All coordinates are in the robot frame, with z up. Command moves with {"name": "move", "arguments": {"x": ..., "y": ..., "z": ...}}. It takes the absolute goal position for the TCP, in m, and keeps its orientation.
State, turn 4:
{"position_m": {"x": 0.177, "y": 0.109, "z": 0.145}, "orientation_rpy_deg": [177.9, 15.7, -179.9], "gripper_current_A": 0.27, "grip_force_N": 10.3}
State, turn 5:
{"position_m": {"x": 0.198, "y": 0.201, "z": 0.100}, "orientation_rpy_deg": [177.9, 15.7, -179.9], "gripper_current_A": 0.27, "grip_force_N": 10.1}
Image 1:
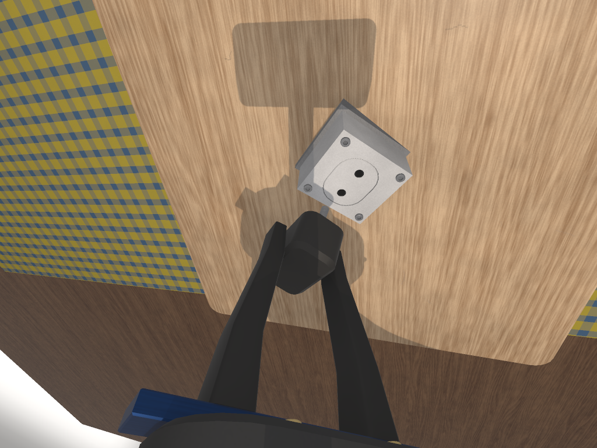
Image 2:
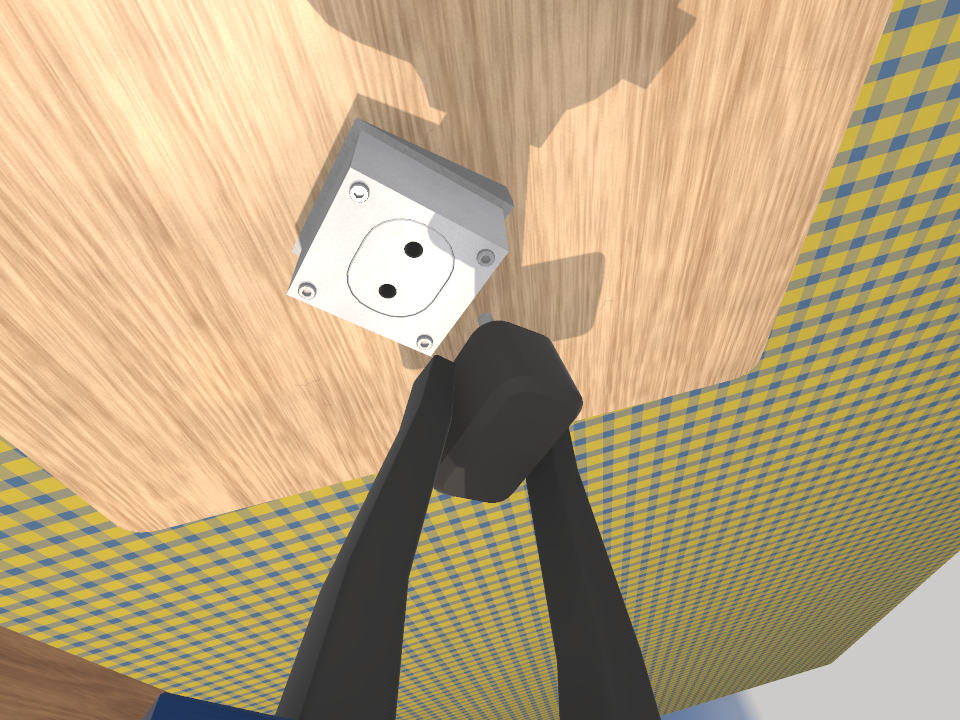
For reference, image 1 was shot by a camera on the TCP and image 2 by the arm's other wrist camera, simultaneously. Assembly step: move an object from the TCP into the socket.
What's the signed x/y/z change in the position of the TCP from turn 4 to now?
{"x": 0.021, "y": 0.092, "z": -0.045}
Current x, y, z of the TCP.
{"x": 0.198, "y": 0.201, "z": 0.100}
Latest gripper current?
0.27 A
